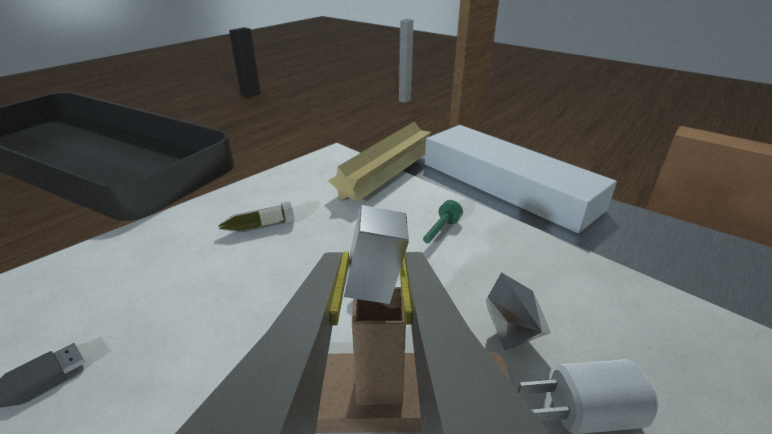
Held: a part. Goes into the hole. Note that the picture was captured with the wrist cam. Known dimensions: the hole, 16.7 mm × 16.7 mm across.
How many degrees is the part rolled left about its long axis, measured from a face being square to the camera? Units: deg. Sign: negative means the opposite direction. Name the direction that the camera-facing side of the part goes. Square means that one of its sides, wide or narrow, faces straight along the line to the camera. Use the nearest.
-9

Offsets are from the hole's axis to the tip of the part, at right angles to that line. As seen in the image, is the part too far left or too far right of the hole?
Too far left

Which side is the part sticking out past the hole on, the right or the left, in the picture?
left

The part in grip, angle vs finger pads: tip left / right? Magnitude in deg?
left, 12°

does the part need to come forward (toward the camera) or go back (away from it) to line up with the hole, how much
back, 2 mm

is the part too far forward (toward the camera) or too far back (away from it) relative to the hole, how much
too far forward, 2 mm

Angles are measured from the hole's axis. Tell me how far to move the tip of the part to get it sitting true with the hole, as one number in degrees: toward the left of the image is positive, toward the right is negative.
-12°
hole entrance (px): x=378, y=304
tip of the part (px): x=367, y=285
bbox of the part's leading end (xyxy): [345, 268, 387, 303]
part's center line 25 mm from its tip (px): x=382, y=229
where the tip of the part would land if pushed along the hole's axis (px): x=367, y=307
